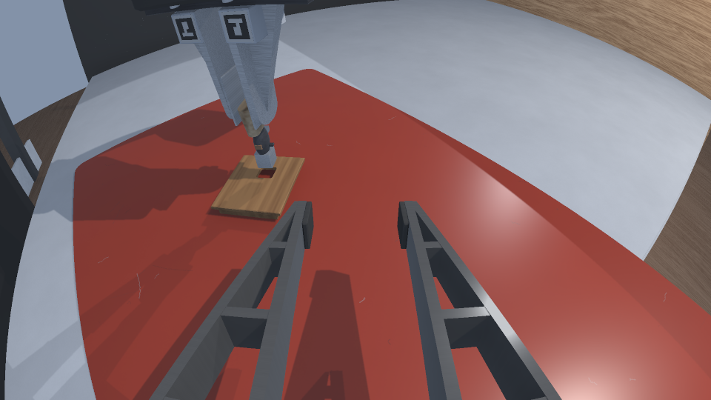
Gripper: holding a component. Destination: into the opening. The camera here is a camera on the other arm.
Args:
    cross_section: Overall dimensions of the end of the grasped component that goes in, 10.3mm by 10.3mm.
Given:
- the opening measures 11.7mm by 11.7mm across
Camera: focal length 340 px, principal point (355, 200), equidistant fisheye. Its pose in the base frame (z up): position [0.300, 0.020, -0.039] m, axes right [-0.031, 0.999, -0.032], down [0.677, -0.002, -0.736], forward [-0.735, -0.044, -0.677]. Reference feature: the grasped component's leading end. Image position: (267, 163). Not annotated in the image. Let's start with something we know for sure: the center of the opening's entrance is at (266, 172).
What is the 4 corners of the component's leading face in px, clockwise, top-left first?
(262, 158), (276, 158), (272, 168), (258, 167)

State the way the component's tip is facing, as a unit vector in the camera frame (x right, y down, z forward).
[0.04, 0.71, 0.71]

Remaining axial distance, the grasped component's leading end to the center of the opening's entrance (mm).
9.7 mm

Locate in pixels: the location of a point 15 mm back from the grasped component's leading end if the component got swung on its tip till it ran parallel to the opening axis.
(263, 143)

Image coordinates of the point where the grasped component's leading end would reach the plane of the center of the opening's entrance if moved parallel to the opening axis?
(270, 175)

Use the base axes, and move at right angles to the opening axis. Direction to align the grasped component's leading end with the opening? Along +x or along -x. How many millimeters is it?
3.0 mm -x

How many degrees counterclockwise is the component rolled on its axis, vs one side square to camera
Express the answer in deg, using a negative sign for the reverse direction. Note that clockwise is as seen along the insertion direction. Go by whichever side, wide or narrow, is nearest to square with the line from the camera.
-27

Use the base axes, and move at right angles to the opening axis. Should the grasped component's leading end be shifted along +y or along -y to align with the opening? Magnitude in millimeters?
3.4 mm -y

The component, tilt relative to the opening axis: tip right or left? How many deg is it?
1° right

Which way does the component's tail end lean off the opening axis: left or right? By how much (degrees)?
1° left

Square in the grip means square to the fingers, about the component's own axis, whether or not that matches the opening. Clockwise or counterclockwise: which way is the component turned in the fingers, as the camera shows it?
counterclockwise

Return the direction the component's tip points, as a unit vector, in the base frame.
[-0.04, 0.01, -1.00]

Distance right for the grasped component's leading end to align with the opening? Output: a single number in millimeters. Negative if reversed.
-2.1

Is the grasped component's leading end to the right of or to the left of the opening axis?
right

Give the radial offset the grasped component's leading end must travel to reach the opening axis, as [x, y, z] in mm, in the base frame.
[-3.0, -3.4, 0.0]

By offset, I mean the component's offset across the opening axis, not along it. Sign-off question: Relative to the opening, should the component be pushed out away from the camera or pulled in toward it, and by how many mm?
Out away from the camera, 4.1 mm

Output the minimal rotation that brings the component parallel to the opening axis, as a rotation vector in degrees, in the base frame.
[-1, -2, 0]

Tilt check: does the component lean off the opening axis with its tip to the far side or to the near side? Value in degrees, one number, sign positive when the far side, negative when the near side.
2
